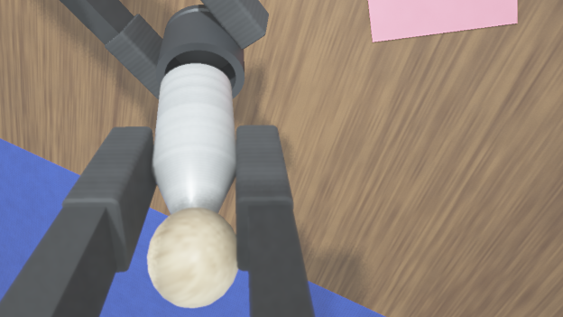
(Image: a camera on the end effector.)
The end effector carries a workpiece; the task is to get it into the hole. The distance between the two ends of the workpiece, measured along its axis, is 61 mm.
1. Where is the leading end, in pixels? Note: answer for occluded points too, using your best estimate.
(196, 89)
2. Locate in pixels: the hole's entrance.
(200, 78)
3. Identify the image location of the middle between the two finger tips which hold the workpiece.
(196, 155)
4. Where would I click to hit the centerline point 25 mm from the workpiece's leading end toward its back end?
(195, 155)
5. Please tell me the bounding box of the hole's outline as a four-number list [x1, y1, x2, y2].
[164, 50, 235, 102]
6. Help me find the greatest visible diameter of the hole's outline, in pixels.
71
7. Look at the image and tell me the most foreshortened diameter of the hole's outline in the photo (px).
52
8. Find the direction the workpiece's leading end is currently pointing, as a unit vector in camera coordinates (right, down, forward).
[-0.07, -0.70, 0.71]
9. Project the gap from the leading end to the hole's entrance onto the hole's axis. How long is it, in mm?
11.6 mm
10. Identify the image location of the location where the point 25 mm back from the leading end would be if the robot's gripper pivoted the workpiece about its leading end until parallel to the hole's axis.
(189, 156)
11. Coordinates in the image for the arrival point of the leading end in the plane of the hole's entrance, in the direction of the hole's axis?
(198, 64)
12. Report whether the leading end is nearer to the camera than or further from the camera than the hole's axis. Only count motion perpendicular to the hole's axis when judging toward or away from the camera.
Nearer
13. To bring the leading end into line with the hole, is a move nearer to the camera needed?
No
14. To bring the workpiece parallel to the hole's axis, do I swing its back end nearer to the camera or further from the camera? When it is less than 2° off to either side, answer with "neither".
neither
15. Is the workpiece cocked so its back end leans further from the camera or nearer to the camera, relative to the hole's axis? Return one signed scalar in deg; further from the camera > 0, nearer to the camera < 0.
-1
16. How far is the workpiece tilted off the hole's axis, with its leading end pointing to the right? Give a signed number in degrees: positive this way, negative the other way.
-4
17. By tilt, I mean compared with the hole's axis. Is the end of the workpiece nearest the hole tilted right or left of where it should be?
left
